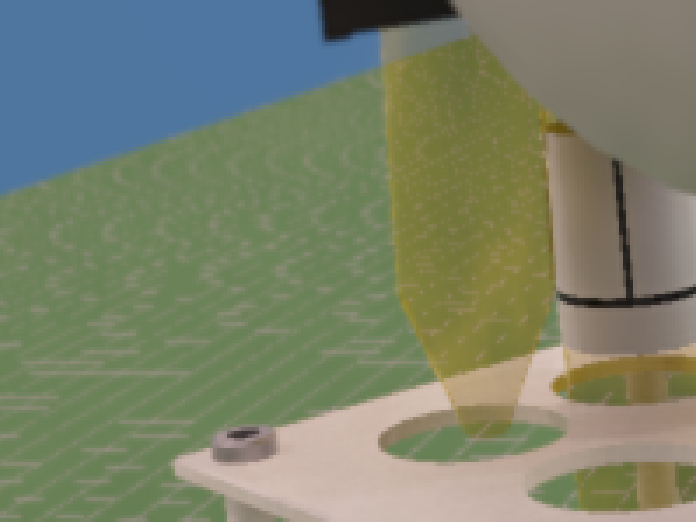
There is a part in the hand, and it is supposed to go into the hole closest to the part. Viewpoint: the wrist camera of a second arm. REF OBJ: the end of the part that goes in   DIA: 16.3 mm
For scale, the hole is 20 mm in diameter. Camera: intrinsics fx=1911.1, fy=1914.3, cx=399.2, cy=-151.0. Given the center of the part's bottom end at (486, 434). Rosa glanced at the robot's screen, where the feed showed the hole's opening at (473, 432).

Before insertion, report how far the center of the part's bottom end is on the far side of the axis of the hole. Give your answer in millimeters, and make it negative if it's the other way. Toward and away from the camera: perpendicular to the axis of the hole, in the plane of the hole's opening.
-2
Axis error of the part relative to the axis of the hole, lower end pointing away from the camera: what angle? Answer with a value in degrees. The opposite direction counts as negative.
-1
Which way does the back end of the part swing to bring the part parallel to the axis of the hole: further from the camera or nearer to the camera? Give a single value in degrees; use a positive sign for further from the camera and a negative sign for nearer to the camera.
-1
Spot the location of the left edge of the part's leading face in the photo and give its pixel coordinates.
(466, 435)
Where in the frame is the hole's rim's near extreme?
(476, 461)
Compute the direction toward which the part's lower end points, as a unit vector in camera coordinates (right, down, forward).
[0.07, 1.00, -0.03]
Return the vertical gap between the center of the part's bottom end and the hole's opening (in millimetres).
0
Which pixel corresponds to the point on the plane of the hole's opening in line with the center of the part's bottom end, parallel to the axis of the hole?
(486, 436)
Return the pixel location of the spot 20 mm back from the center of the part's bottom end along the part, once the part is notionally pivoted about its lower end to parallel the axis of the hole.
(466, 238)
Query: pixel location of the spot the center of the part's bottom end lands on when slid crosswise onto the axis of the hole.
(473, 430)
